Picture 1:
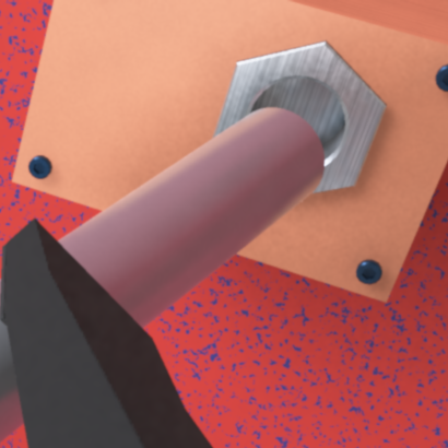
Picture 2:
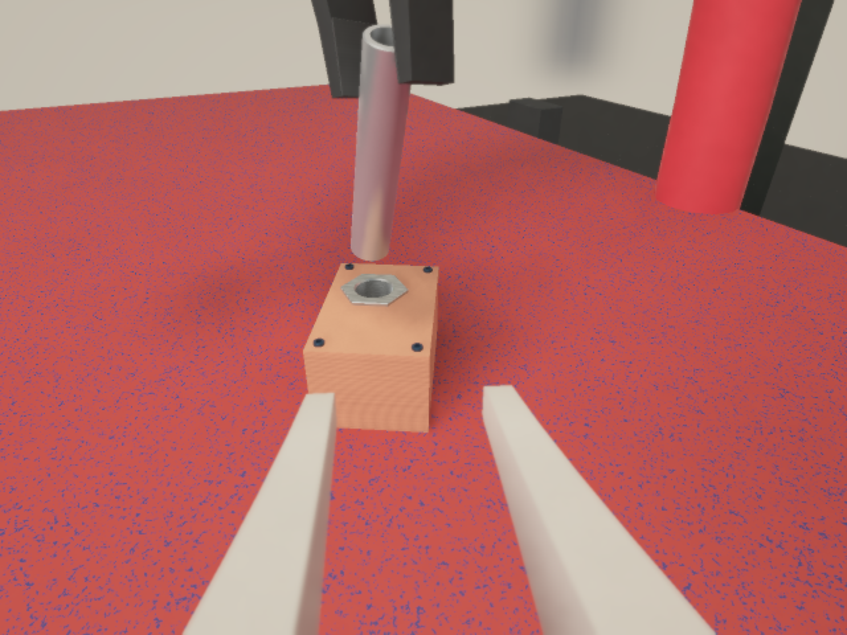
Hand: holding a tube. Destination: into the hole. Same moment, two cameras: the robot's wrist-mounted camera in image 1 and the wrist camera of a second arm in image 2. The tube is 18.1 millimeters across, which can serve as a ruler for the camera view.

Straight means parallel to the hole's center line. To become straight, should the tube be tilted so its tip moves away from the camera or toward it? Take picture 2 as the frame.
It should be tilted so its tip moves toward the camera.
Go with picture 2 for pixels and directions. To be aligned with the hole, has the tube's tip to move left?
No
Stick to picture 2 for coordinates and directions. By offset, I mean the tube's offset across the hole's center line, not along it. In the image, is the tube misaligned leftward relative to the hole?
Yes
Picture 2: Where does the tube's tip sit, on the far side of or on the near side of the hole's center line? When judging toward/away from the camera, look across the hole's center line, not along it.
Near side
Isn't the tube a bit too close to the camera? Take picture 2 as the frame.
Yes
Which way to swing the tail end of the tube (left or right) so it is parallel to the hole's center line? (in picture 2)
Left
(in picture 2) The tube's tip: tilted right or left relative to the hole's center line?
Left
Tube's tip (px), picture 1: (277, 156)
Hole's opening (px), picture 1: (295, 125)
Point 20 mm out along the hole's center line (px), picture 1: (284, 158)
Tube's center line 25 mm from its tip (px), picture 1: (206, 207)
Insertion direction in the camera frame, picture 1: [0.33, -0.43, 0.84]
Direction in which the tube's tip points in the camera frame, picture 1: [0.64, -0.43, 0.64]
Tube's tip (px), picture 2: (370, 246)
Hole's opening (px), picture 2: (374, 287)
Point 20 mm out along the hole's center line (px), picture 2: (372, 250)
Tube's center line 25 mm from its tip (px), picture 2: (373, 205)
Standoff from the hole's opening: 22.5 mm
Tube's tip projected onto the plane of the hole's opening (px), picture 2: (372, 289)
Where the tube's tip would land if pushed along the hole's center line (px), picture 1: (290, 119)
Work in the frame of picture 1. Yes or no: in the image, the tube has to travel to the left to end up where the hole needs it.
No
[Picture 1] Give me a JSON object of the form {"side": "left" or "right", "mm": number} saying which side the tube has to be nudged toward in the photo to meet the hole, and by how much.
{"side": "right", "mm": 1.4}
